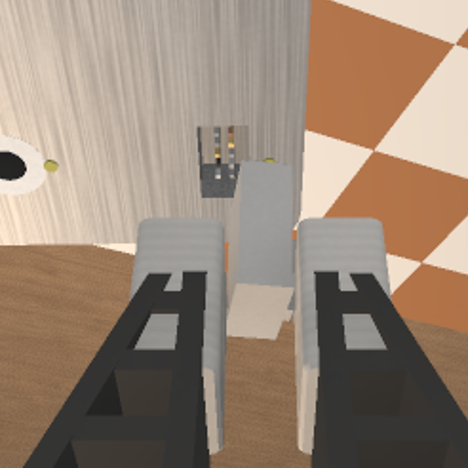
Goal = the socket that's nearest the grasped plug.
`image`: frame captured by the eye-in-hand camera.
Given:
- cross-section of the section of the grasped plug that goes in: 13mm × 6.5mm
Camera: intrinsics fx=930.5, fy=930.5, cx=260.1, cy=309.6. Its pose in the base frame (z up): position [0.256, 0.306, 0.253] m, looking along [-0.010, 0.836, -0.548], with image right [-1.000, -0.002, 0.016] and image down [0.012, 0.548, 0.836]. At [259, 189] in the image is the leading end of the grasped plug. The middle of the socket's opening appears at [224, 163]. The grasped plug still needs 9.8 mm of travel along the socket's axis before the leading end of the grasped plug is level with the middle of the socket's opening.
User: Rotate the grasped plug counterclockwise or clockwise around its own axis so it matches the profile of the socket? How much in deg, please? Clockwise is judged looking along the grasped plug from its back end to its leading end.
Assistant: Counterclockwise, 8.2 deg
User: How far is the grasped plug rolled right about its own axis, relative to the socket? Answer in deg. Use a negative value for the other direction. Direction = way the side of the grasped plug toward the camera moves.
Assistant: 8.2
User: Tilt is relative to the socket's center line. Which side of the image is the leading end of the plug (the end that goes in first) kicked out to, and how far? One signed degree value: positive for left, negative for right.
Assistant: -1.7°
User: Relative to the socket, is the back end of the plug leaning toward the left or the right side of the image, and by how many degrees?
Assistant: Toward the left side, 1.7 degrees
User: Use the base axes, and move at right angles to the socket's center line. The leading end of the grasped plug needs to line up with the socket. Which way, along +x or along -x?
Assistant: +x
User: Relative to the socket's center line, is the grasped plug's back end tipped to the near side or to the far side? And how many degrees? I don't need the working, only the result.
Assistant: Far side, 11.5 deg
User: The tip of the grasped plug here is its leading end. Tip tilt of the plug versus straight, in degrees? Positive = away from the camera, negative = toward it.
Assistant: -11.5°
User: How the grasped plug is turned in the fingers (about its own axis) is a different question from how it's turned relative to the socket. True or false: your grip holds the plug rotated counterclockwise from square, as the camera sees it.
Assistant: False
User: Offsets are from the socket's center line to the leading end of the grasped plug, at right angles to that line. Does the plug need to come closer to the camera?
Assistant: No.
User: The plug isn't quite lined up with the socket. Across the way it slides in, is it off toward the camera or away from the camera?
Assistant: toward
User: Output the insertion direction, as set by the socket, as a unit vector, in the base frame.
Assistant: [0.00, 0.09, -1.00]
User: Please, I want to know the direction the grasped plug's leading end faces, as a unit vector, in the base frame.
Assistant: [-0.03, -0.11, -0.99]
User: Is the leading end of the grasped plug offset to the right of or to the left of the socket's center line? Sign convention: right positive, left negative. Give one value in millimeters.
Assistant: 5
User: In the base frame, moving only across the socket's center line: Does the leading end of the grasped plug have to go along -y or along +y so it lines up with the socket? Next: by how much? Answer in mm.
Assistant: +y, 4 mm
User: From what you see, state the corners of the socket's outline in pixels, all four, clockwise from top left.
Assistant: [196, 126], [249, 125], [250, 197], [201, 198]
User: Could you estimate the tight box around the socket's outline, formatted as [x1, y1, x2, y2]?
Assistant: [196, 125, 250, 198]
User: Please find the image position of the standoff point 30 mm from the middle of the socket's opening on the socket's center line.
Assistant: [222, 329]
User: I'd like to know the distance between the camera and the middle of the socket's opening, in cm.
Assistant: 13.6 cm
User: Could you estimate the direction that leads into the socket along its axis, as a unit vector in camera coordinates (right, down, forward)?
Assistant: [-0.02, -0.78, 0.62]
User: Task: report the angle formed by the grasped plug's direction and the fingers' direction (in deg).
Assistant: 13.6 deg
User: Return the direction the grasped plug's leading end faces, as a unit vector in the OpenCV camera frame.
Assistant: [0.02, -0.89, 0.46]
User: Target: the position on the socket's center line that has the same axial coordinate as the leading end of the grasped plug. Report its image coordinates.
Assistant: [223, 212]
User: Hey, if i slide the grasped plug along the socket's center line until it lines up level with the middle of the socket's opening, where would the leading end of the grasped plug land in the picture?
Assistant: [258, 140]
